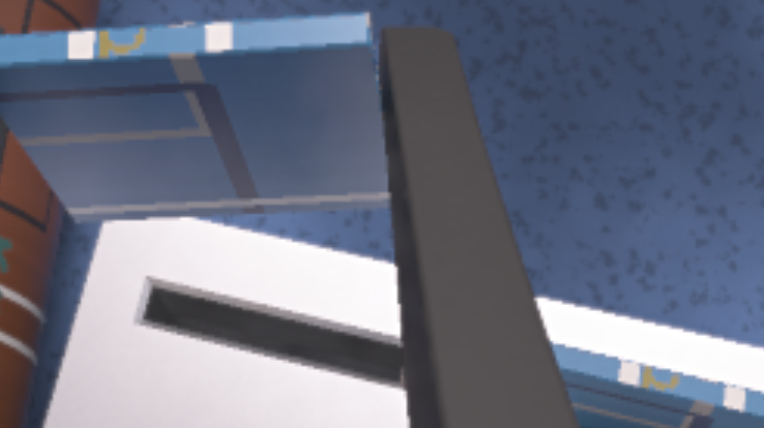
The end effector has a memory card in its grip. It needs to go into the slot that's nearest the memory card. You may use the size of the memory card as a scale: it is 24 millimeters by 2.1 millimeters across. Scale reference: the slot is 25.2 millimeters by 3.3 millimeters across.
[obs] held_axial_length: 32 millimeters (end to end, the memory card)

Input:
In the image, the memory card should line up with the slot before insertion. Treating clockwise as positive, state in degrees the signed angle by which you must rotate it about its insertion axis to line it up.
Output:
+15°
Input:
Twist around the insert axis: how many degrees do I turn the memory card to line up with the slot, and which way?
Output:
15°, clockwise
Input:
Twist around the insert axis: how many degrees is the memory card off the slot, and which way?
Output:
15°, counterclockwise
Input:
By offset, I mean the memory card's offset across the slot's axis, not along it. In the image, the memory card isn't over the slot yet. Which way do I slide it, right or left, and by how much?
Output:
Left, 1.3 mm
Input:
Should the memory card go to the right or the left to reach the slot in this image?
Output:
The left
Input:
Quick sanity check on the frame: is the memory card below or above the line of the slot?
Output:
Above
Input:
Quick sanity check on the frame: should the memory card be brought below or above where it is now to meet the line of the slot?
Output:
Below
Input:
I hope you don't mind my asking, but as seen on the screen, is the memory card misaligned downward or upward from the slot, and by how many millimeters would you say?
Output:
Upward, 0.9 mm
